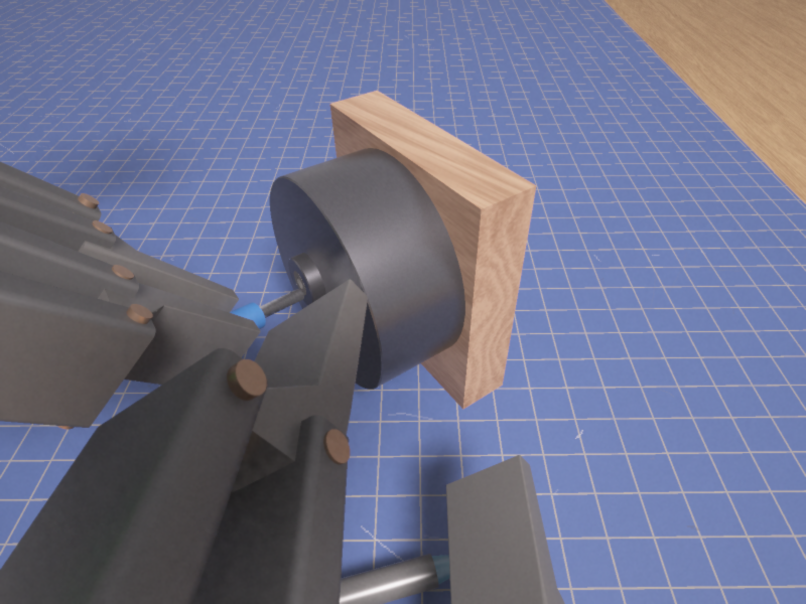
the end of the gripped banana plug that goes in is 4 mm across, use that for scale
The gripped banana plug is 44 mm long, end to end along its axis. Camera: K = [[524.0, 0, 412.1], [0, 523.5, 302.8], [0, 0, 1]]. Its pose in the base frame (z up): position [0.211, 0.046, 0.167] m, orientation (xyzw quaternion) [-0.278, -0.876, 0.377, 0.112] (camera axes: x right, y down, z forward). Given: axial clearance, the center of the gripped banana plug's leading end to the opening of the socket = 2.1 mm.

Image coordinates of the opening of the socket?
[300, 283]
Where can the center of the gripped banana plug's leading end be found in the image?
[301, 293]
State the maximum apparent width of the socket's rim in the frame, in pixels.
13 px
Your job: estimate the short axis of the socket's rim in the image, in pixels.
3 px
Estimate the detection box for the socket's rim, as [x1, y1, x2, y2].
[297, 277, 303, 288]
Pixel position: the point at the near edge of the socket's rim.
[301, 282]
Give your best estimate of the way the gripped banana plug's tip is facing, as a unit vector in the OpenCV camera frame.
[0.62, -0.38, 0.69]
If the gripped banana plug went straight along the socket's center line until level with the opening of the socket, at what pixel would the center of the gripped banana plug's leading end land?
[307, 291]
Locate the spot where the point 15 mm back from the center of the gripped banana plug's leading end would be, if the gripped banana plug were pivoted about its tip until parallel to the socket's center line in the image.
[258, 312]
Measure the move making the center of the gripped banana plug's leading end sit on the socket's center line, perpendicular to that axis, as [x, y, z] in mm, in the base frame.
[0.0, -5.4, -0.4]
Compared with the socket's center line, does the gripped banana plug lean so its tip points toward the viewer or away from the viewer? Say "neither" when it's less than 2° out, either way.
Away
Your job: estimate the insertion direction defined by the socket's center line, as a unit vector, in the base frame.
[-1.00, 0.00, 0.00]
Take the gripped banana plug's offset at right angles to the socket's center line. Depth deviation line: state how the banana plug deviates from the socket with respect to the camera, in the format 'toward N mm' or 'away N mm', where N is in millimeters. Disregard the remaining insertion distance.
toward 4.2 mm
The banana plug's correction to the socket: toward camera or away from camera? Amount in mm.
Away from camera, 4.2 mm.
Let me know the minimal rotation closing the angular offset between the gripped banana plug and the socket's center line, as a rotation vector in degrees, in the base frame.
[0, 12, -16]
